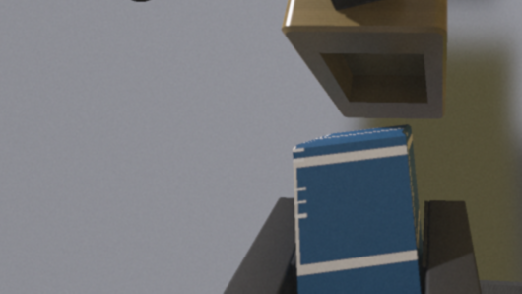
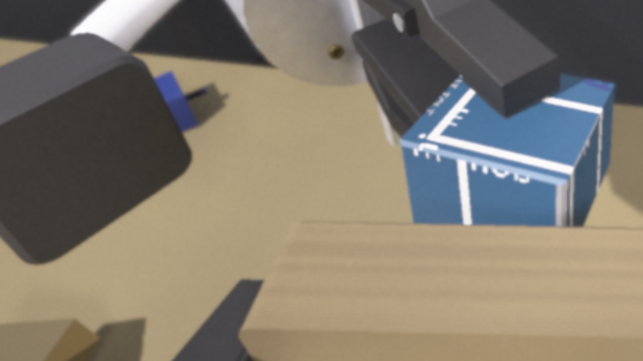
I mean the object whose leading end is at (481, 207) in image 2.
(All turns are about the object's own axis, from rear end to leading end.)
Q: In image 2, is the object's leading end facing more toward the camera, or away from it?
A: Toward
